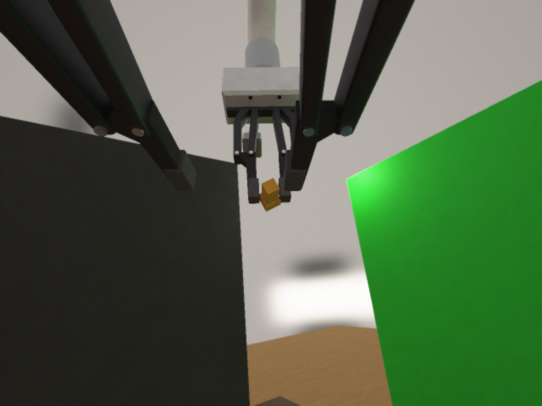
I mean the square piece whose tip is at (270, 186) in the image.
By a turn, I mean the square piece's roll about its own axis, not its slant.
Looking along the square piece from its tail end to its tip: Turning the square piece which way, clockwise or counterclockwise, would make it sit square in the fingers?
Counterclockwise
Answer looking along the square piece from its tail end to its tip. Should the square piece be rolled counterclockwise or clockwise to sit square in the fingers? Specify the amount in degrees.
25 degrees counterclockwise
